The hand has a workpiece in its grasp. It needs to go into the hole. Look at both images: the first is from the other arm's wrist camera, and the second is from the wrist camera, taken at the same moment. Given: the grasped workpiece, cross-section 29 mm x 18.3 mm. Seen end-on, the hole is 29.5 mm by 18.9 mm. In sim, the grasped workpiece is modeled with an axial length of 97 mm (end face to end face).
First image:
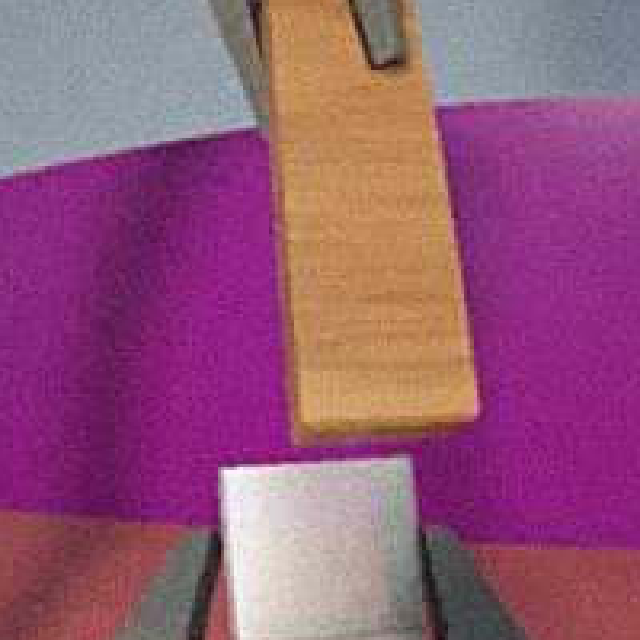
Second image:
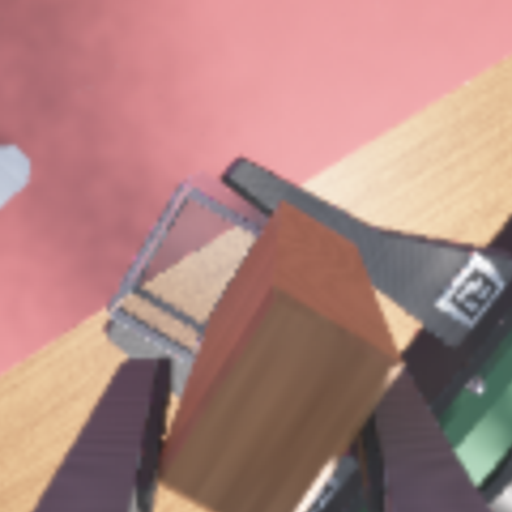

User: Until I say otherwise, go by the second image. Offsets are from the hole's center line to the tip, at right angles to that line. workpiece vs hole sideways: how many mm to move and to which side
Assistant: 20.5 mm, left

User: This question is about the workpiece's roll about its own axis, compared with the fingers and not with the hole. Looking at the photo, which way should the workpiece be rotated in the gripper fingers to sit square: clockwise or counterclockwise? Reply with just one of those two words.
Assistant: counterclockwise

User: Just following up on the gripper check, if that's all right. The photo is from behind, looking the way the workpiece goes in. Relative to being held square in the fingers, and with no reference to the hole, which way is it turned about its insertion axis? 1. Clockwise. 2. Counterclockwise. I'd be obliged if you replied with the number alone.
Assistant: 1

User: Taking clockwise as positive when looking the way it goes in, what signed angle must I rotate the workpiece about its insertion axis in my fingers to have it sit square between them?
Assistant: -32°
